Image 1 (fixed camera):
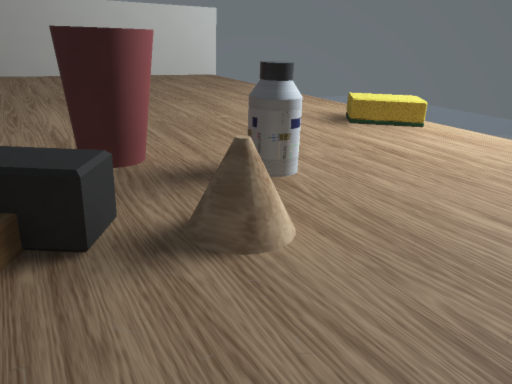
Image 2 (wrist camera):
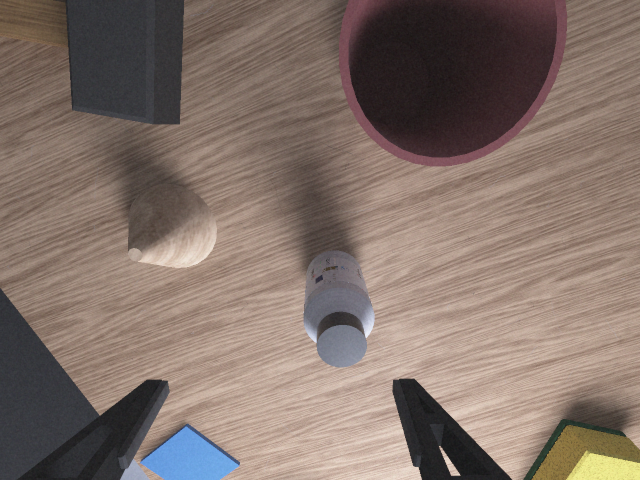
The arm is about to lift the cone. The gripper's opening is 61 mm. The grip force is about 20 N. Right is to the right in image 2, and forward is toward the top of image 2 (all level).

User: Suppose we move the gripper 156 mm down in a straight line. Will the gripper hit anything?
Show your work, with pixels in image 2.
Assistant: Path of the gripper's tip: (281, 385) to (303, 224)
Height above the table: 176 mm to 19 mm
After 139 mm, the body of the gripper hits the cup at (345, 93).
Answer: Yes
